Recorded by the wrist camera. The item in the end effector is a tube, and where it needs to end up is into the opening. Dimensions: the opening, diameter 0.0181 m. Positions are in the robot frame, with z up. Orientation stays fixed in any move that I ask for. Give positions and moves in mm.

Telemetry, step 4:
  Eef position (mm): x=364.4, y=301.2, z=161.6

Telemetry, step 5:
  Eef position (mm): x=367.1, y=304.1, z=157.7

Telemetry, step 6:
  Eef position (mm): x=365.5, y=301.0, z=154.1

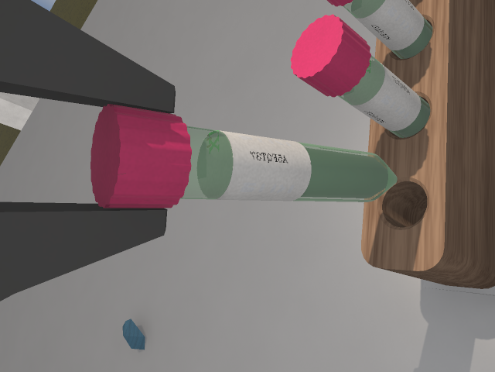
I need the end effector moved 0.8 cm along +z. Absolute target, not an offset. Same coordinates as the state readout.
x=365.5, y=301.0, z=162.1

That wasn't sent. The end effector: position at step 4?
x=364.4, y=301.2, z=161.6
